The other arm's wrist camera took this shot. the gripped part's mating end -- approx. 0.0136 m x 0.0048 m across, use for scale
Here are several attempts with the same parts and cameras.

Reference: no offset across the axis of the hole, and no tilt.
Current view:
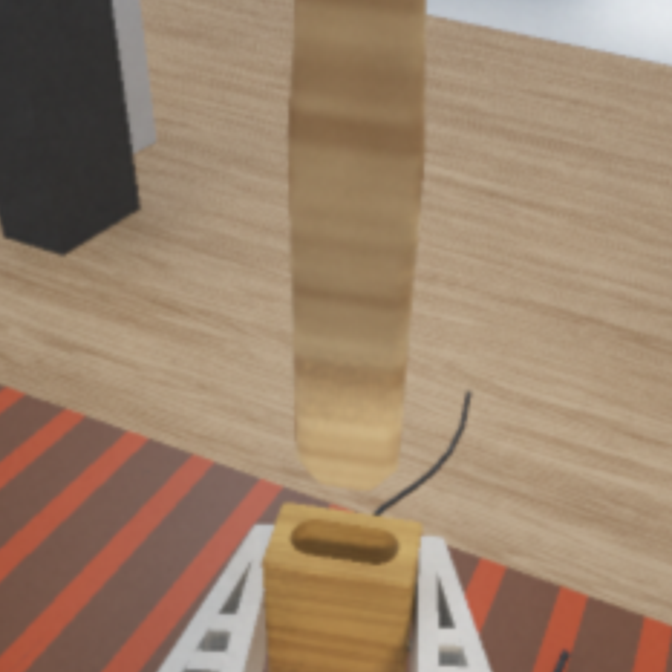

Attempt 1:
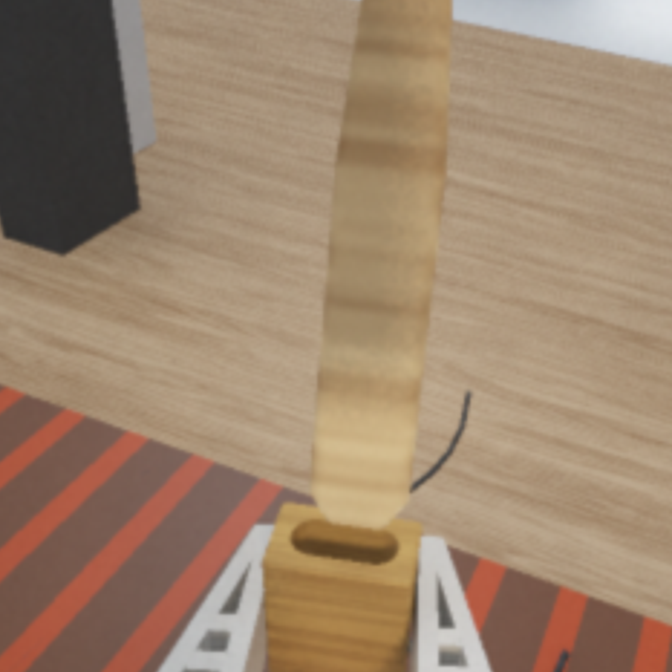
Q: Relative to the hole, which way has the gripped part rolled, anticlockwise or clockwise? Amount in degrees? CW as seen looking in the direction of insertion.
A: anticlockwise, 0.2°

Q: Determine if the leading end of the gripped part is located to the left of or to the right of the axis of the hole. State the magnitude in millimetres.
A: right, 1.4 mm
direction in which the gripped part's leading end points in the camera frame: [-0.12, 0.96, 0.26]

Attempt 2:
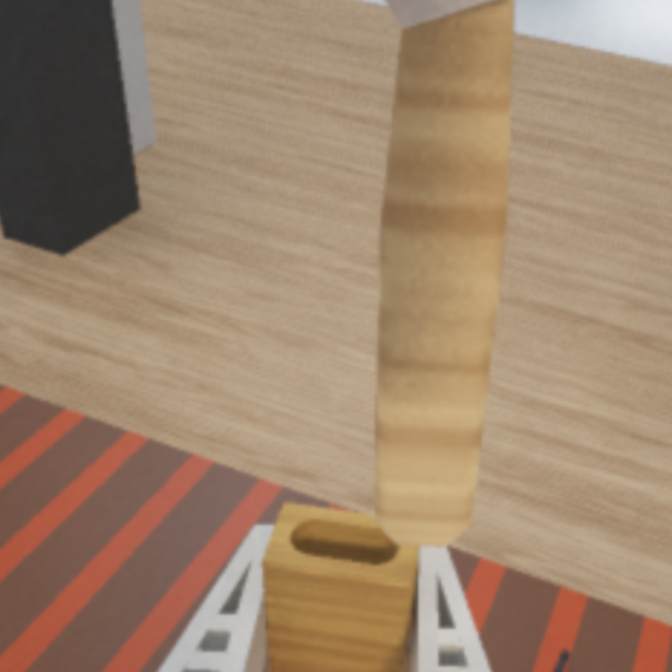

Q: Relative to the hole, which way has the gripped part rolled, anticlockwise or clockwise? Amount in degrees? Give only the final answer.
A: anticlockwise, 5.0°

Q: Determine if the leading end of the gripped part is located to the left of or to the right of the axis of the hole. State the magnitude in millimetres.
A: right, 10.6 mm
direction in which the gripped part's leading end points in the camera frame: [-0.06, 0.81, 0.58]

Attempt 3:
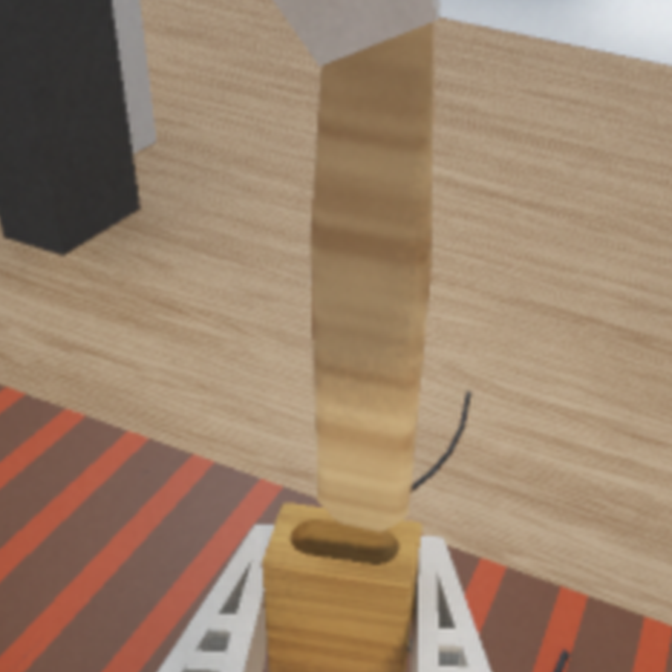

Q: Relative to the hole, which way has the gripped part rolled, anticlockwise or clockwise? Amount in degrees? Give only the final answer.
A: clockwise, 5.0°

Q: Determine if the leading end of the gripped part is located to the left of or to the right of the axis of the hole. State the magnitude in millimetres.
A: right, 2.4 mm
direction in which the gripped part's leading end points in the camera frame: [-0.08, 0.73, 0.68]

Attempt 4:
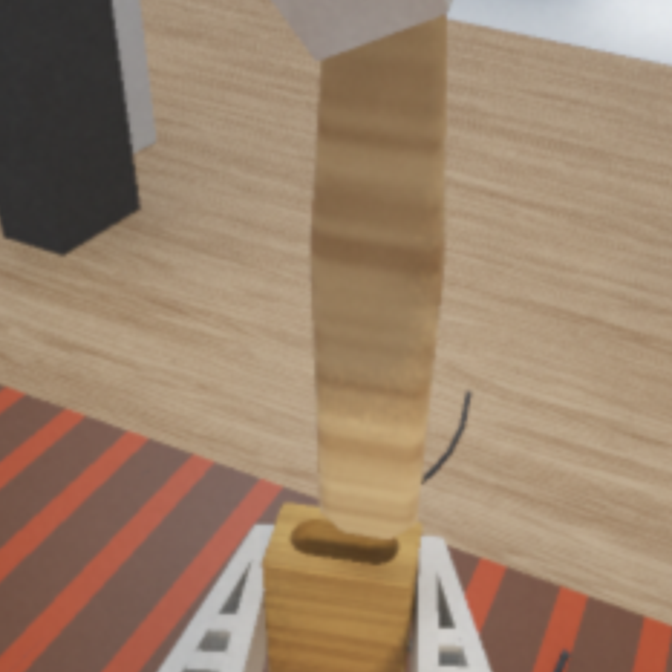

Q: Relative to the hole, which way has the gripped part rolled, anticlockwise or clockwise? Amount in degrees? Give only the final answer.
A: clockwise, 1.8°

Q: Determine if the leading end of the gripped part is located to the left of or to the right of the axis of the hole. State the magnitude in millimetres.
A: right, 3.2 mm
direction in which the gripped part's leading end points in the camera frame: [-0.08, 0.69, 0.72]

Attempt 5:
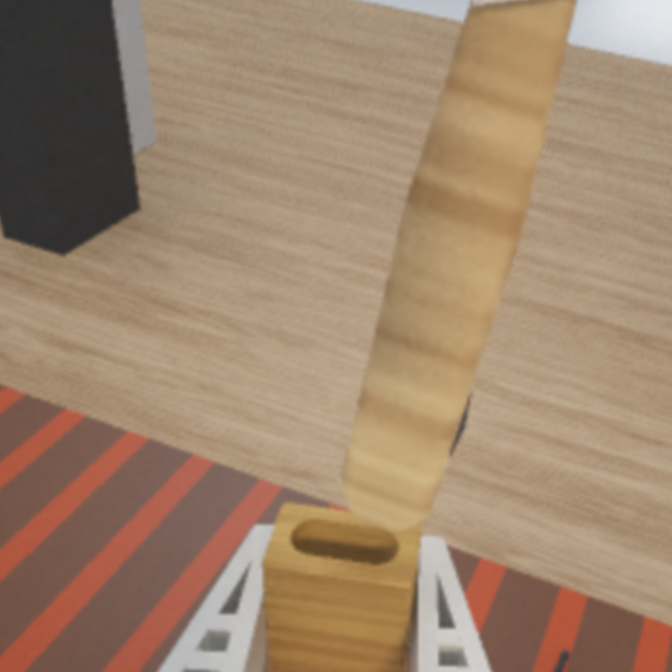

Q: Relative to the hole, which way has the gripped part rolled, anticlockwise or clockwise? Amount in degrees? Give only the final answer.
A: clockwise, 10.4°

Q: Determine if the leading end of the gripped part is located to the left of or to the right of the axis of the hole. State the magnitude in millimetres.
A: right, 4.6 mm
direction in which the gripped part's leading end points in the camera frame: [-0.24, 0.80, 0.55]

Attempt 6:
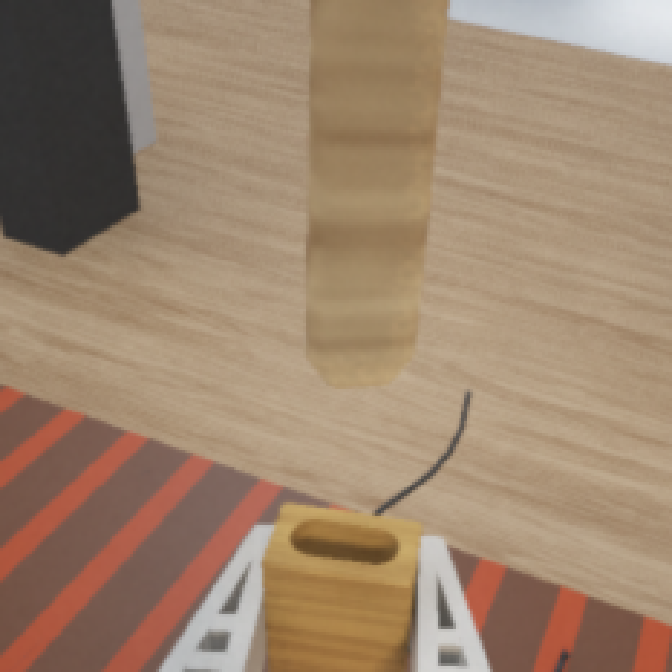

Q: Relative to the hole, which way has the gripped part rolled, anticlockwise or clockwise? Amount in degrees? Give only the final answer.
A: anticlockwise, 23.4°

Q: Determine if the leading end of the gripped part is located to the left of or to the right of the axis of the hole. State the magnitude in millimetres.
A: right, 1.2 mm
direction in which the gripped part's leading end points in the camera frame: [-0.09, 0.85, 0.53]

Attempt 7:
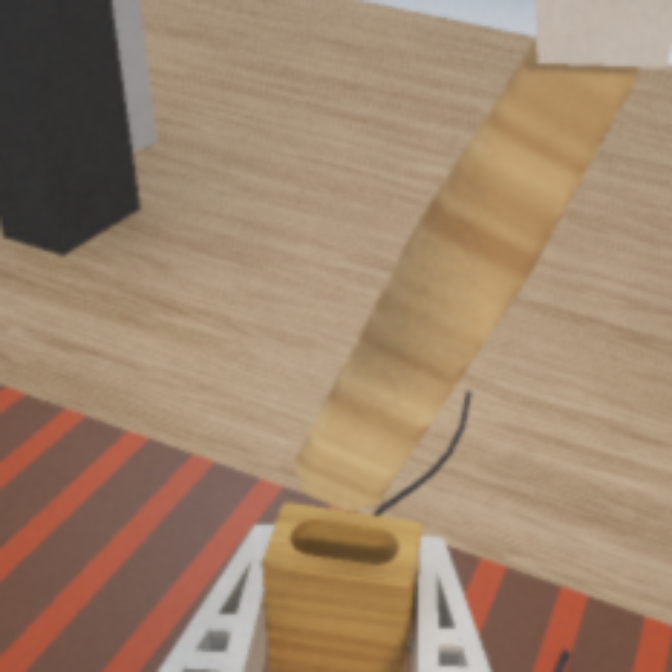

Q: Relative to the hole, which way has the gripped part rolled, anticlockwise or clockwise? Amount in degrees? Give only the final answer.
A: clockwise, 1.2°

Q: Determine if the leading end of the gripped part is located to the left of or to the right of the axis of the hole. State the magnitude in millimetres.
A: left, 2.5 mm
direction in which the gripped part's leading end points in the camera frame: [-0.43, 0.65, 0.62]
